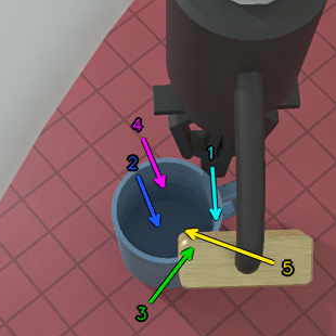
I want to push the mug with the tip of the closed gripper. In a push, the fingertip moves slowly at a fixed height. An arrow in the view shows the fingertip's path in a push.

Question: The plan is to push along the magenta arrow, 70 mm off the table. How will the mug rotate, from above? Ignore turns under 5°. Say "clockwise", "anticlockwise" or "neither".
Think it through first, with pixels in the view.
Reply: The push goes from (143, 139) to (162, 185).
In the view, it goes mostly down.
The center of mass is at (173, 227). Projected to the push's height, it's at (174, 213).
The push's line passes through the center of mass.
Pushing down, through the center of mass, slides it with almost no turn.
Answer: neither
